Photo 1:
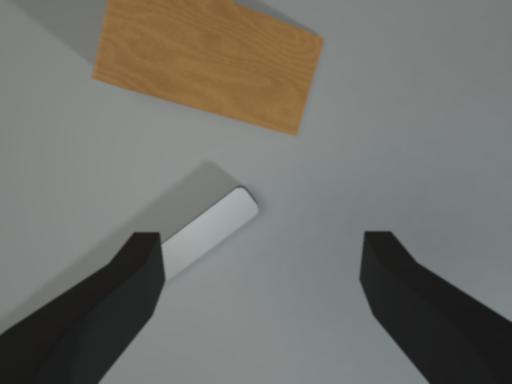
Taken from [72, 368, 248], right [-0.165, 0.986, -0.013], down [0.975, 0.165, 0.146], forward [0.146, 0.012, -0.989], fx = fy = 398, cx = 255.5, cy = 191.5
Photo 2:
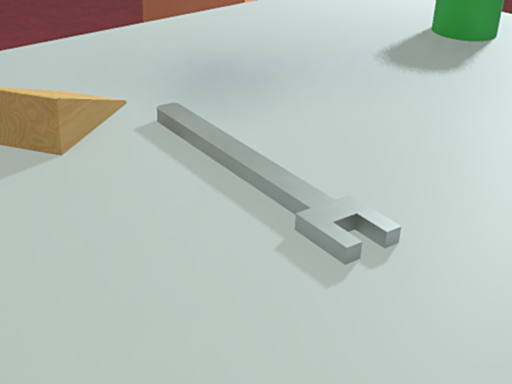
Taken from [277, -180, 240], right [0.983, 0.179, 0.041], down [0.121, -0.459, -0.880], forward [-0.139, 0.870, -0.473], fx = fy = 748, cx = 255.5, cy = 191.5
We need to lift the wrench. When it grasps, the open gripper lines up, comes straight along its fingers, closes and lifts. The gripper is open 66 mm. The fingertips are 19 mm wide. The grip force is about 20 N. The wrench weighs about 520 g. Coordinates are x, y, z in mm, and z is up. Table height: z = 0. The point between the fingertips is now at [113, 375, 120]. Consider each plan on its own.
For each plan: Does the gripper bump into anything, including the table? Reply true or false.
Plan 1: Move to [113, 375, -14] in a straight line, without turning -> true
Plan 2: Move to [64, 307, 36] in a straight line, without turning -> false
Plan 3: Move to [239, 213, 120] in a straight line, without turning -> false
